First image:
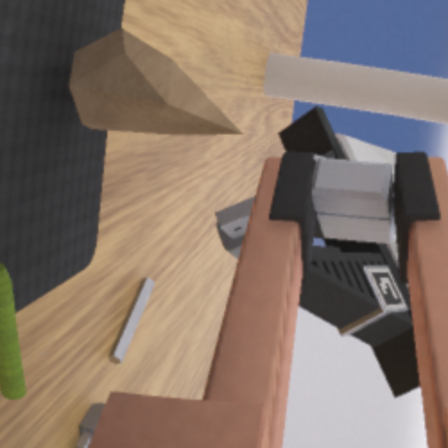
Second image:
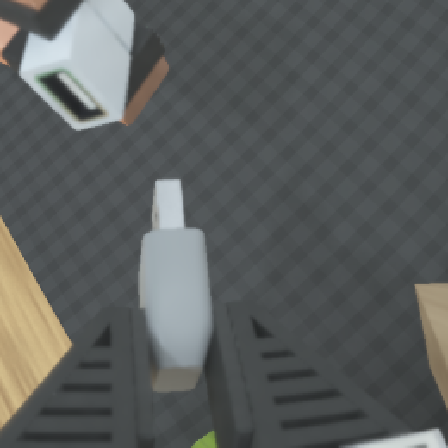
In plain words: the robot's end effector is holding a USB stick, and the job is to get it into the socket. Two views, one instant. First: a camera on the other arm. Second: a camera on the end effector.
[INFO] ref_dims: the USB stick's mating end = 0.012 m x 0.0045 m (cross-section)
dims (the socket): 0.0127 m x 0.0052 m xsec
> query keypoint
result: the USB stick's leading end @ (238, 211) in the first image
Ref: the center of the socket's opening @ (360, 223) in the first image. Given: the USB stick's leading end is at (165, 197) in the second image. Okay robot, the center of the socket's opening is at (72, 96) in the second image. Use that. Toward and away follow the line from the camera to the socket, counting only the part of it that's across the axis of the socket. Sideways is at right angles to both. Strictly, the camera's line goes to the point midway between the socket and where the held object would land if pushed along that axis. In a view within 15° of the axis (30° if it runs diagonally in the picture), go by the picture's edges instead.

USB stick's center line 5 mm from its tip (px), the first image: (243, 216)
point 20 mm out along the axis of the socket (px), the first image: (367, 254)
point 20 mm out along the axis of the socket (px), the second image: (50, 208)
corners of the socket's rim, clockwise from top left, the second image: (36, 77), (63, 69), (106, 114), (79, 121)
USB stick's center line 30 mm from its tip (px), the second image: (175, 348)
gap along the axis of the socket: 1.6 mm
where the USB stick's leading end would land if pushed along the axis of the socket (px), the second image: (166, 190)
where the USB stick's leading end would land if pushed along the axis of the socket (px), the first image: (236, 208)
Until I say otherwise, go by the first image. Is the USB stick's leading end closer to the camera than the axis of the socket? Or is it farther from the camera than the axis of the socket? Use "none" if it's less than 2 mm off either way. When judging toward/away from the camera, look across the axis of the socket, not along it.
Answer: farther
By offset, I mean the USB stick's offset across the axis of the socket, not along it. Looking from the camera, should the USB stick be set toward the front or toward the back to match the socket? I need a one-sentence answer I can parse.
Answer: It should be set toward the front.
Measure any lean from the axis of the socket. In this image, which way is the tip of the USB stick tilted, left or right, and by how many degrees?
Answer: Left, 4.6 degrees
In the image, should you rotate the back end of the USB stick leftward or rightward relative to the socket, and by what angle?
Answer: Leftward, 4.6°
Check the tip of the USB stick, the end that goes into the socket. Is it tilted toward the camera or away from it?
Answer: Toward the camera
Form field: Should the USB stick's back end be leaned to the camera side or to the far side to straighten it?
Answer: The back end should be leaned 8.2° to the camera side.
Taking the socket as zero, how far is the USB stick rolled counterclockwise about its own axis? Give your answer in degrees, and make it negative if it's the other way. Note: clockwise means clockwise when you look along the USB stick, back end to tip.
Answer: -30.7
